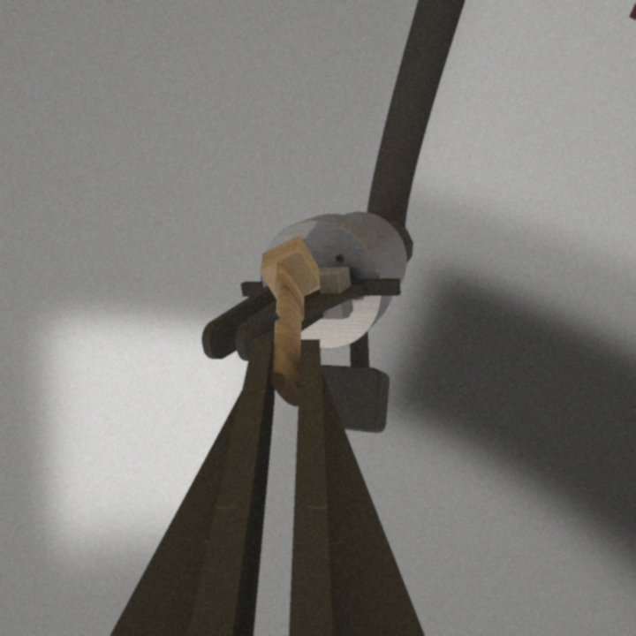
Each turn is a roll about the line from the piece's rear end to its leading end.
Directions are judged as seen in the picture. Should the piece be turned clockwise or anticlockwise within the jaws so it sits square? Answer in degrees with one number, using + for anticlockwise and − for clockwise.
-28
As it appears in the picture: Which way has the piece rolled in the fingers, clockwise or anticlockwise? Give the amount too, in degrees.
Anticlockwise, 28°
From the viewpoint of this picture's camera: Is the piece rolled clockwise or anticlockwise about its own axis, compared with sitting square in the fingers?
Anticlockwise
